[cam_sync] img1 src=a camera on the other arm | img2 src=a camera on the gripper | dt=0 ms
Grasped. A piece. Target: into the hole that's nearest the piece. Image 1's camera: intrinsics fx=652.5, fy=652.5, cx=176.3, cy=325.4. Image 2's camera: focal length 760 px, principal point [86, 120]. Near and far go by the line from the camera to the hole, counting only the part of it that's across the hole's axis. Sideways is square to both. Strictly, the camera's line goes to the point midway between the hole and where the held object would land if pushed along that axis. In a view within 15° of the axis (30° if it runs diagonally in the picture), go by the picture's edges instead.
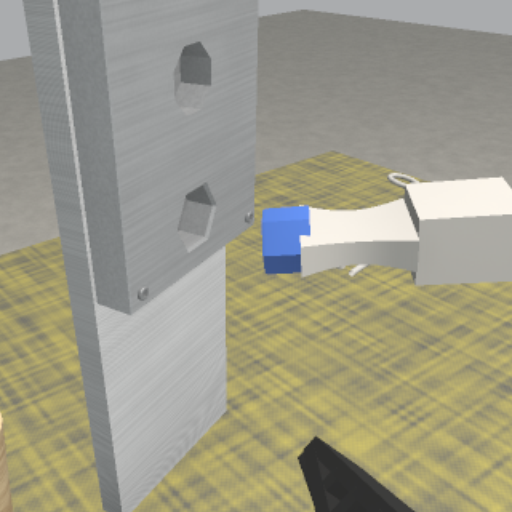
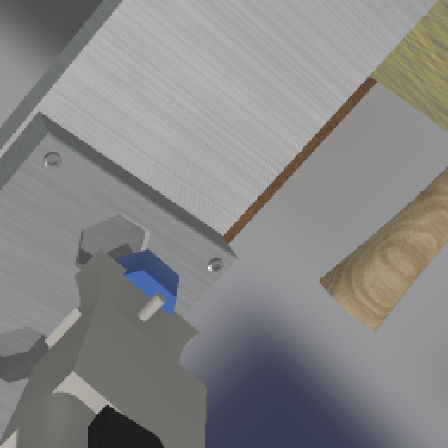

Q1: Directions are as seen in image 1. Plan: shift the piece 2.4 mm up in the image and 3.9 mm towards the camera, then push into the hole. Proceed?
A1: Not yet. Tilt the piece's tail end 17° down in the image and 22° towards the camera, pivoting on its tip. Then make that move, and push it straight in.
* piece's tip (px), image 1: [263, 241]
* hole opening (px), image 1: [197, 217]
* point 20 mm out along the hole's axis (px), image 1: [250, 230]
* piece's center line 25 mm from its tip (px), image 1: [344, 237]
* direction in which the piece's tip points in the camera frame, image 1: [-0.98, 0.03, 0.19]
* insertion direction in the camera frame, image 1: [-0.82, -0.28, 0.50]
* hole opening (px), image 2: [112, 248]
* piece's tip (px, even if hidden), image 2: [141, 284]
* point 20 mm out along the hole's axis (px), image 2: [133, 290]
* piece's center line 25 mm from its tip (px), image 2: [130, 330]
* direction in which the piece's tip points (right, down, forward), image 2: [0.17, -0.20, 0.96]
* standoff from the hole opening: 23.6 mm
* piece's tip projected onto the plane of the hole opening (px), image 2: [115, 234]
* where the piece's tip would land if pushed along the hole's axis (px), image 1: [201, 226]
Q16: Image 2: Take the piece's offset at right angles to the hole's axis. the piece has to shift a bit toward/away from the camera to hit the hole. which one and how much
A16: away, 3.8 mm
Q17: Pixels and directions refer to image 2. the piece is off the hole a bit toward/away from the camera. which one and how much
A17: toward, 3.8 mm
